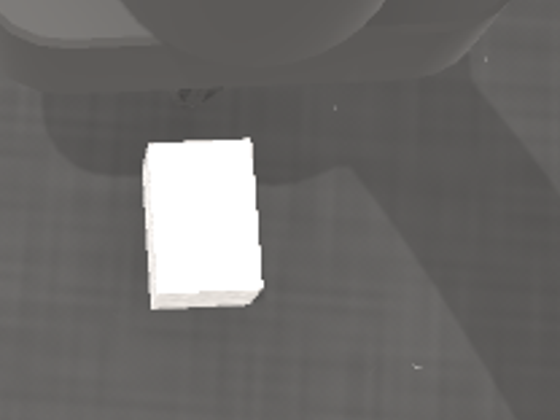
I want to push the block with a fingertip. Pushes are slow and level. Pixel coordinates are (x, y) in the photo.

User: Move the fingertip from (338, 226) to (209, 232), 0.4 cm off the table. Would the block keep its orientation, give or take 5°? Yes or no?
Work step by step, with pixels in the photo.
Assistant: In the photo, it goes mostly left.
The center of mass is at (199, 225). Projected to the push's height, it's at (196, 233).
The push's line passes through the center of mass.
Pushing left, through the center of mass, slides it with almost no turn.
Answer: Yes
